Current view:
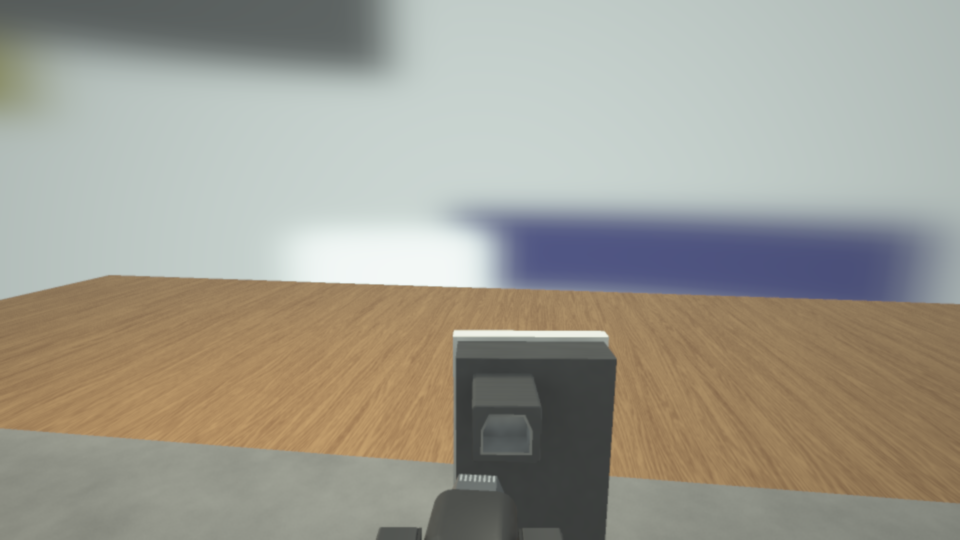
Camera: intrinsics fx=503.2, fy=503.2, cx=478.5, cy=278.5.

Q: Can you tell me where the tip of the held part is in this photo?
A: [477, 495]

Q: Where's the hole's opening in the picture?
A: [506, 434]

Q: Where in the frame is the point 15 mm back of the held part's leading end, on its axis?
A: [473, 526]

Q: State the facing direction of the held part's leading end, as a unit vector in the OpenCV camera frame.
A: [0.06, -0.10, 0.99]

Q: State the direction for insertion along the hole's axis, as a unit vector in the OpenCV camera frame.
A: [0.00, -0.20, 0.98]

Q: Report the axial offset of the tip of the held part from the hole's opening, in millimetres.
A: 27.5 mm

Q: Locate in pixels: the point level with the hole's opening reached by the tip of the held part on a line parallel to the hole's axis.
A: [477, 445]

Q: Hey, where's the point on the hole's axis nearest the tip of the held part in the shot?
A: [511, 483]

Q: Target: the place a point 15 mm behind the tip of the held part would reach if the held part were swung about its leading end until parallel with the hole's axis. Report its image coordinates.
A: [477, 531]

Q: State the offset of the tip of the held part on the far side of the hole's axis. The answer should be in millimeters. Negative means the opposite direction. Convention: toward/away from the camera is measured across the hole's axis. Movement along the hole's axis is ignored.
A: +3.6

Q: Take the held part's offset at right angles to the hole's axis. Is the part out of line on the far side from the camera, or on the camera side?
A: On the far side from the camera, 3.6 mm.

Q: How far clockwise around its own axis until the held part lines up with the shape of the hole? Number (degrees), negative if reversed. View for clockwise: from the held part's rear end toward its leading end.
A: -1

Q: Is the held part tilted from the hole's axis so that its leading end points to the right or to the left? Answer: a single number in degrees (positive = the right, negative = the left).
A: +3

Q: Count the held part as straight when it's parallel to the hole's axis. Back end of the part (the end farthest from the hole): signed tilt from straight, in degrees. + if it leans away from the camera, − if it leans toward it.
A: -6°

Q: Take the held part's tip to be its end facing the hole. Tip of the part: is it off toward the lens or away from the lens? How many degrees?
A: Away from the lens, 6°

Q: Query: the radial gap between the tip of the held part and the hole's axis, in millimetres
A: 10.7 mm
